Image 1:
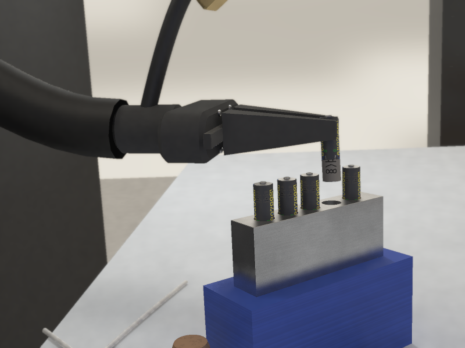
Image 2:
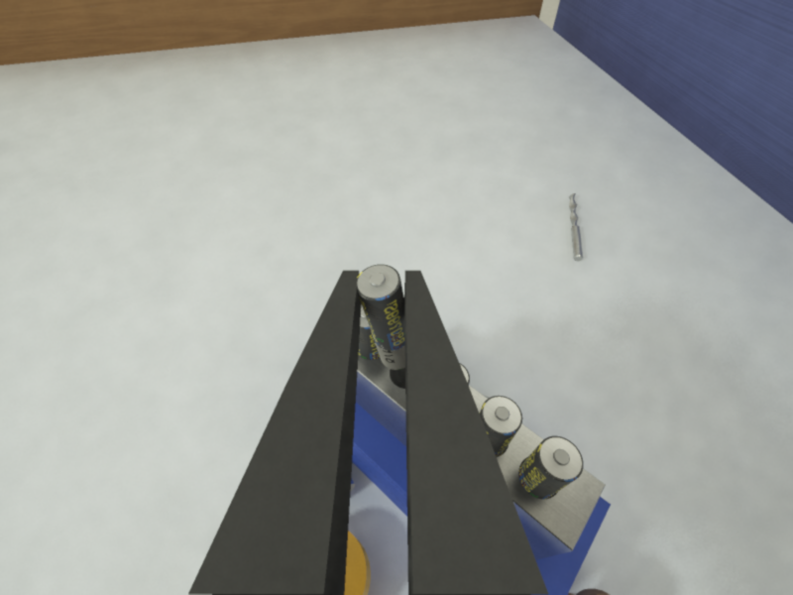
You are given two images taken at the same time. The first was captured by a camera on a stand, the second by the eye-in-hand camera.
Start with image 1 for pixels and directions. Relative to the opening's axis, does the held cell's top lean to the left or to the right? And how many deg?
Left, 2°

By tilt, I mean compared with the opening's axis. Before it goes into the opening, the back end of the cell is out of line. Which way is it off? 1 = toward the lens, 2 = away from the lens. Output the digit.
2

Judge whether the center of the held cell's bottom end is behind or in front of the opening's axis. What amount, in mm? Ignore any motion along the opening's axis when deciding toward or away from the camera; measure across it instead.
Behind, 3.6 mm

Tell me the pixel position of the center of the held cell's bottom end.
(331, 181)

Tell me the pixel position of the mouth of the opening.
(331, 202)

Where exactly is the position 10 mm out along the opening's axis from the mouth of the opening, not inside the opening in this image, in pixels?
(331, 190)

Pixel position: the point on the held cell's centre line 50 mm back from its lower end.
(328, 116)

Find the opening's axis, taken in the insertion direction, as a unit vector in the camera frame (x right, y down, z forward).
[0.05, 0.98, 0.19]

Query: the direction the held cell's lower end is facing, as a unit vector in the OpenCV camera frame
[0.06, 0.99, 0.08]

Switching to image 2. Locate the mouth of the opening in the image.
(406, 372)

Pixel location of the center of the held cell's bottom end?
(397, 354)

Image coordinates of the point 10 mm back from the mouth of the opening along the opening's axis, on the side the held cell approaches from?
(406, 362)

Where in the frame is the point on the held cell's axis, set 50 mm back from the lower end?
(377, 281)

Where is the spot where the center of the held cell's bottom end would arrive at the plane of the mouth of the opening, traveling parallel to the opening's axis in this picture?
(398, 372)

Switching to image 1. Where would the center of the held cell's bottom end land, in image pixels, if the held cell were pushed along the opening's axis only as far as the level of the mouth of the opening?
(332, 201)

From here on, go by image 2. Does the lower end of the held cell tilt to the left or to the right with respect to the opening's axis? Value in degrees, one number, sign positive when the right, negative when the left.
6

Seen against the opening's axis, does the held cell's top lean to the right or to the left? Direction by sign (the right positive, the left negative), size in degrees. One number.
-6
